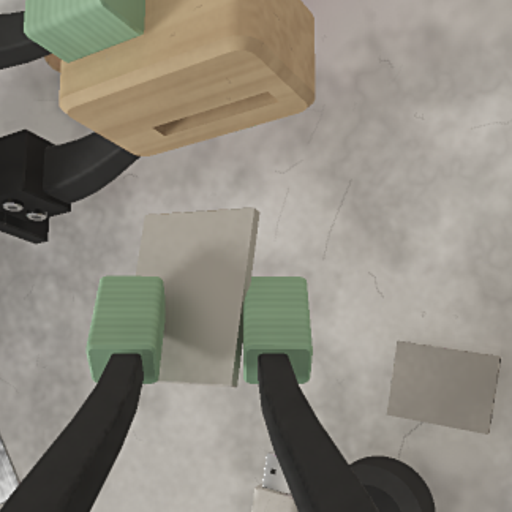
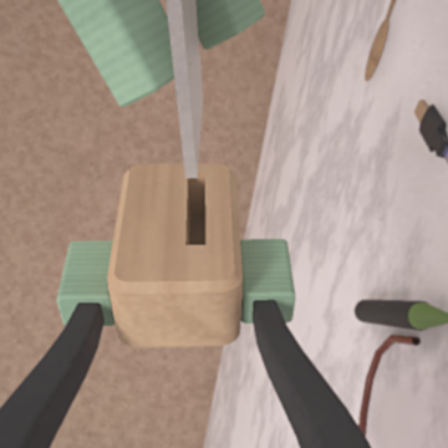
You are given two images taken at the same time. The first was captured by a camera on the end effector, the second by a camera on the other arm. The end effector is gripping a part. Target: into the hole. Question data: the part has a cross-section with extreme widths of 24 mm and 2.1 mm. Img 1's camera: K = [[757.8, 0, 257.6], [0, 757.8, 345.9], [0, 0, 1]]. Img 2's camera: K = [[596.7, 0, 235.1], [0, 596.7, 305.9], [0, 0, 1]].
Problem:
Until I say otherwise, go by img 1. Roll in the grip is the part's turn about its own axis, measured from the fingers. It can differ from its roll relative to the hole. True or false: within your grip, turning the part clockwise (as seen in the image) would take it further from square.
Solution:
False

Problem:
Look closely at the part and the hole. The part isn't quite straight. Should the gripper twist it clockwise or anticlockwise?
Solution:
anticlockwise

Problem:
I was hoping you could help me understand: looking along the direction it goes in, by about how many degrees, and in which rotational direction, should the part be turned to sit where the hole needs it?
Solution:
3° counterclockwise

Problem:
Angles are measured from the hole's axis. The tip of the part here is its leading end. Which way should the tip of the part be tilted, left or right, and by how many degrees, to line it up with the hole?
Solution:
Left, 7 degrees

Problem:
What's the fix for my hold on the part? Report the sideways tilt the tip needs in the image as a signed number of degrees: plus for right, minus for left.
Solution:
-7°

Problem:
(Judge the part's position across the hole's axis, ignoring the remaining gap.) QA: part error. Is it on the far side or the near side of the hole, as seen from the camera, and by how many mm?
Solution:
Far side, 1.9 mm

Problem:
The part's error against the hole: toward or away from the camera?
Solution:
Away

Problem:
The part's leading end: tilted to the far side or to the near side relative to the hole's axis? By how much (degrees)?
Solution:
2° to the near side

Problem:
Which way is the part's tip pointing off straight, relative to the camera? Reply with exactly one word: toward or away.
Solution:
toward
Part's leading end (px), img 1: (200, 212)
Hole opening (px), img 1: (213, 115)
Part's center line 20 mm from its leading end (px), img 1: (185, 317)
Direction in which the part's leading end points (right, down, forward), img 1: [0.12, -0.98, 0.16]
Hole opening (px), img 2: (196, 206)
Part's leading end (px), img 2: (194, 137)
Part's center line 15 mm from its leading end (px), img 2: (188, 65)
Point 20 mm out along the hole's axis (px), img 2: (193, 123)
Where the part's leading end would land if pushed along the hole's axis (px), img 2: (197, 214)
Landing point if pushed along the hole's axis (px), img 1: (201, 119)
